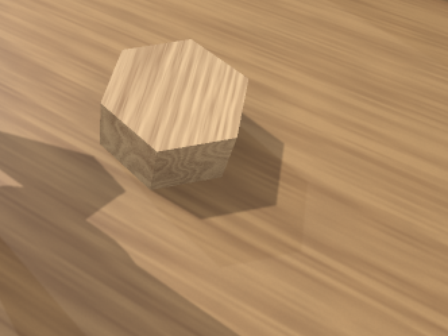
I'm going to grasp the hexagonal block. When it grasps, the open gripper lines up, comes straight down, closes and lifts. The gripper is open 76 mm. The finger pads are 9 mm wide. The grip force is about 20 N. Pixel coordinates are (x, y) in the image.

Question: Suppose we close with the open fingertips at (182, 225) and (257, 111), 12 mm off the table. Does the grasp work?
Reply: No
